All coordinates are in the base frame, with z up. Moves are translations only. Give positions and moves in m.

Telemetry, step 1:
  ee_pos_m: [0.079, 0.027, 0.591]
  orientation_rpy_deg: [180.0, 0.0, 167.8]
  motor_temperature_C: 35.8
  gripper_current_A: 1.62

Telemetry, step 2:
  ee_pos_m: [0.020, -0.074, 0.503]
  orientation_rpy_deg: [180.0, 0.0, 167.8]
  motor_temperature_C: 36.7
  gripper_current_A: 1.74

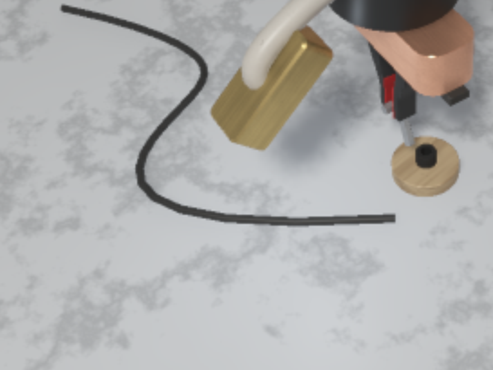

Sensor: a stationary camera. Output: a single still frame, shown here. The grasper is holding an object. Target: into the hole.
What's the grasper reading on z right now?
0.503 m

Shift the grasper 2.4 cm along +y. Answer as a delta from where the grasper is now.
[0.000, 0.024, 0.000]
